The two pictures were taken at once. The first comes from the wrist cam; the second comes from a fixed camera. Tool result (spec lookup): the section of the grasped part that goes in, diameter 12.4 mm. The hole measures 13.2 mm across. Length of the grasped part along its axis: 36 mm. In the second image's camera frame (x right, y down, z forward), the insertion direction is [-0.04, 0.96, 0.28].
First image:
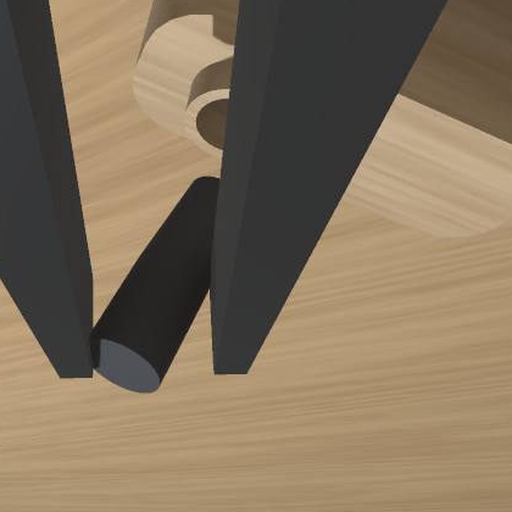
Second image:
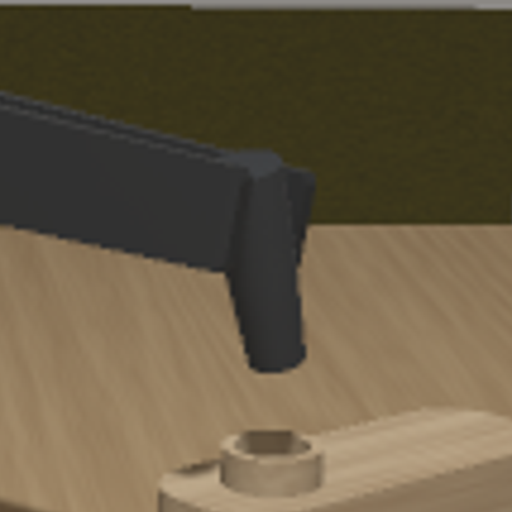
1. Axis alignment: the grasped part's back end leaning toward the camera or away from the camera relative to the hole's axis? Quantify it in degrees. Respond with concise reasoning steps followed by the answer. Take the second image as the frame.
If it were straight, the grasped part would be seen about 74° from end-on
It's seen about 64° from end-on
Its back end leans 74 - 64 = 10° toward the camera, so its tip points away from the camera
Answer: 10 deg toward
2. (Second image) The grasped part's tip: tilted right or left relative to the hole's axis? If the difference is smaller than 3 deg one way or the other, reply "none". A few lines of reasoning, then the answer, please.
Tip at [277, 360]
20 mm back along its center line: [258, 254]
If it were straight, that would be at [280, 245]
The difference has a component of 22.2 px left
At about 6.0 px/mm, that's 22.2 / 6.0 = 3.7 mm
Its back end leans asin(3.7 / 20) = 11° that way, so its tip points right
Answer: right
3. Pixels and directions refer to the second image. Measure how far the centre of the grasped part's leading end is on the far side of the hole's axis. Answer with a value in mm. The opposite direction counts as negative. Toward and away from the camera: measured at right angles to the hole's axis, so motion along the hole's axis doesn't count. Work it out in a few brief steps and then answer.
The second image: tip at [277, 360], hole at [272, 445]
The first image: tip at [217, 199], hole at [233, 126]
Let g be the gap along the axis, d the offset away from the second image's camera, and s the offset to the right in the second image
s ≈ 0.2 mm
In the second image it looks 14.5 mm out along the axis: 0.95 g + 0.31 d = 14.5
In the first image it looks -0.2 mm across the axis (right is positive): 0.85 d + 0.53 s = -0.2
Solving: g = 15.4 mm, d = -0.4 mm
Answer: -0.4
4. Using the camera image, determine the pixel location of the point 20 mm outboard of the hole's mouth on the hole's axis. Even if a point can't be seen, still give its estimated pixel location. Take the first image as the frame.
[213, 221]
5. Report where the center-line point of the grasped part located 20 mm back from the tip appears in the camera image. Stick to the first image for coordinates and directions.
[166, 287]
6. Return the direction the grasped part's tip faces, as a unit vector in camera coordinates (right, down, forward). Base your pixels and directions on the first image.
[0.43, -0.80, 0.41]
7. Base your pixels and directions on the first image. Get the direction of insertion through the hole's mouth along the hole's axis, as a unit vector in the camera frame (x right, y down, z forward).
[0.20, -0.91, 0.37]
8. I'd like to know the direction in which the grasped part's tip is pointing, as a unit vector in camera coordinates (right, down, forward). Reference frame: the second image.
[0.13, 0.88, 0.45]
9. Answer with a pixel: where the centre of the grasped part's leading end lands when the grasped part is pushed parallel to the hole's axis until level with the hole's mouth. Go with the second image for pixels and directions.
[274, 446]
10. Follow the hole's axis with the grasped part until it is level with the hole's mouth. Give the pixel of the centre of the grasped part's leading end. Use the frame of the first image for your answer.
[231, 128]
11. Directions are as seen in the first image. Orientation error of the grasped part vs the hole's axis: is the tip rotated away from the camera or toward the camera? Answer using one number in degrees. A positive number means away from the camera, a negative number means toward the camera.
4
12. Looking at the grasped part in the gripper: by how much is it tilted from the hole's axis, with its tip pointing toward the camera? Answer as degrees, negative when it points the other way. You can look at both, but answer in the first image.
-4
